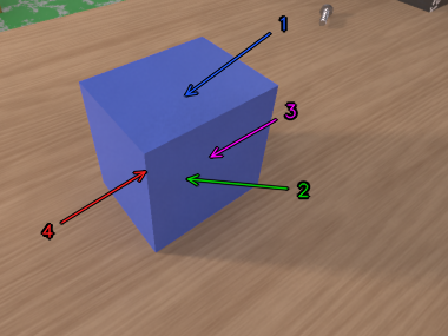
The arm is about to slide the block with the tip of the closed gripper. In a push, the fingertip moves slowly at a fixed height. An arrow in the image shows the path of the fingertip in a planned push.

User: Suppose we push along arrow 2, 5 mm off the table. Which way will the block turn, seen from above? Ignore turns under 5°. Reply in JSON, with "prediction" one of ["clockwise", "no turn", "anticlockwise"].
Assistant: {"prediction": "anticlockwise"}
